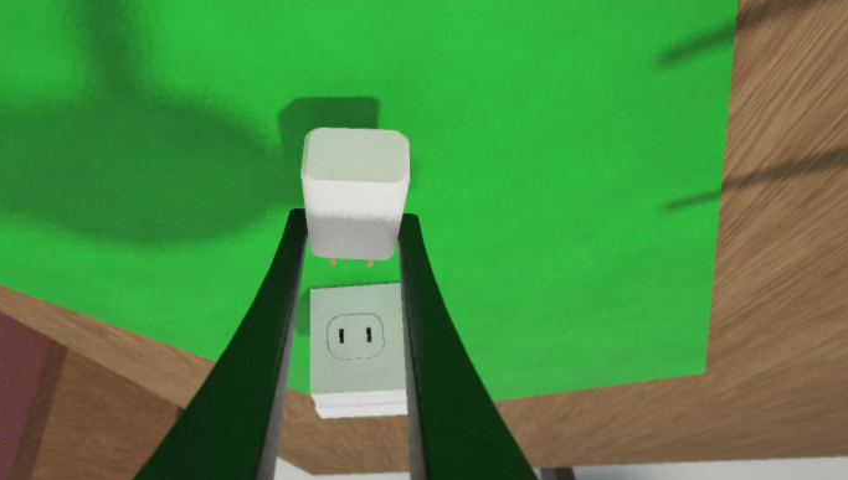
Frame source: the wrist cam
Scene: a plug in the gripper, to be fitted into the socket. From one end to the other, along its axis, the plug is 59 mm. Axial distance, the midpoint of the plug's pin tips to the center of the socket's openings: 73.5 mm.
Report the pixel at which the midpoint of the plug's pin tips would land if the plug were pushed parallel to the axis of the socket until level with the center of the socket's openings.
(366,329)
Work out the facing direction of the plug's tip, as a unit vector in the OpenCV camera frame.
[0.03, 0.54, 0.84]
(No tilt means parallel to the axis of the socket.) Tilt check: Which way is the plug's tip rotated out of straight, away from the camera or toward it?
The tip is rotated 4° away from the camera.
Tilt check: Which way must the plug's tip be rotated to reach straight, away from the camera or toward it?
The tip must be rotated 4° toward the camera.
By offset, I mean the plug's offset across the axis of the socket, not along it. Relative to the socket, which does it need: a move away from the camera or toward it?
toward
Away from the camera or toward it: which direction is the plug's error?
Away from the camera.
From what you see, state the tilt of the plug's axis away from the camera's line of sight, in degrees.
25 degrees
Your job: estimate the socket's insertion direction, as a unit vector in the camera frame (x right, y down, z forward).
[0.14, 0.57, 0.81]
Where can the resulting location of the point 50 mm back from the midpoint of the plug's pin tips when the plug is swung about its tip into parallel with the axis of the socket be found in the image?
(334,169)
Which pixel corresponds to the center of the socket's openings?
(355,335)
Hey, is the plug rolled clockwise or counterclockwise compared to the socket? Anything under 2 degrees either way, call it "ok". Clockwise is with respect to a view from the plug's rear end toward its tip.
clockwise
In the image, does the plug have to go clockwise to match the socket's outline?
No.
